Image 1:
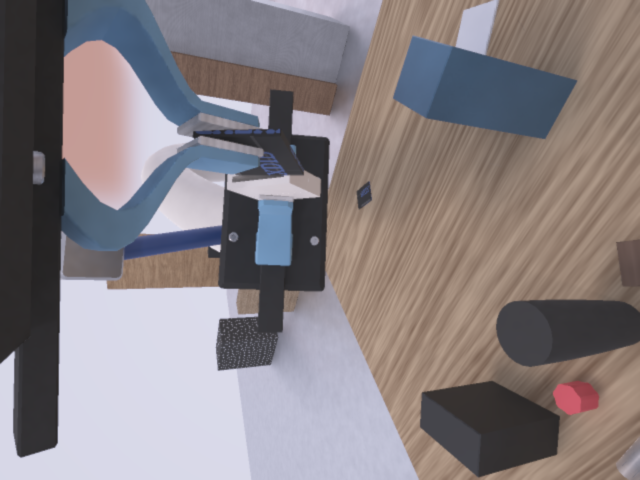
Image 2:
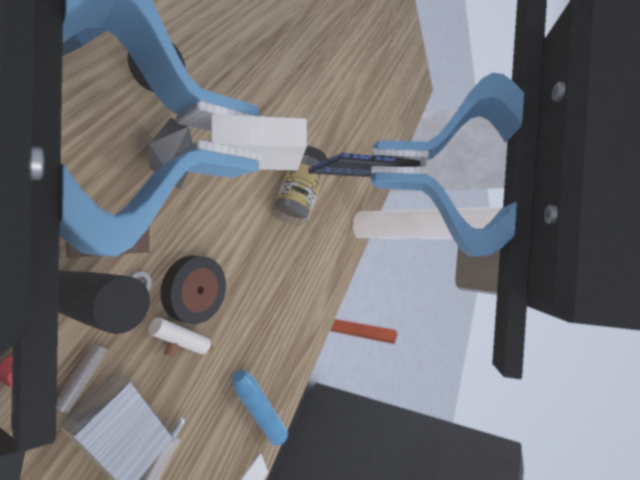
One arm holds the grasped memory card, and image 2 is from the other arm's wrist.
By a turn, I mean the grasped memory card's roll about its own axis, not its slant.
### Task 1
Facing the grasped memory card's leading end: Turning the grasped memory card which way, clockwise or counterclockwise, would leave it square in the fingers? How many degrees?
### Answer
Clockwise, 2°
